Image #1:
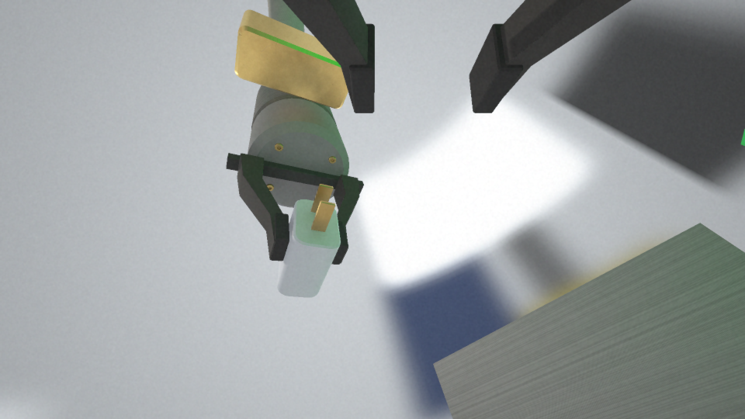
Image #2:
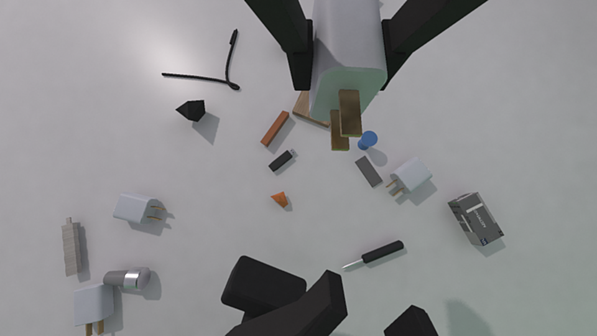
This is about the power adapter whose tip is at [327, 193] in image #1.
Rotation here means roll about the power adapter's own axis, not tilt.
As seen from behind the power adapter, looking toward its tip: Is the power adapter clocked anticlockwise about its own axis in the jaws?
yes
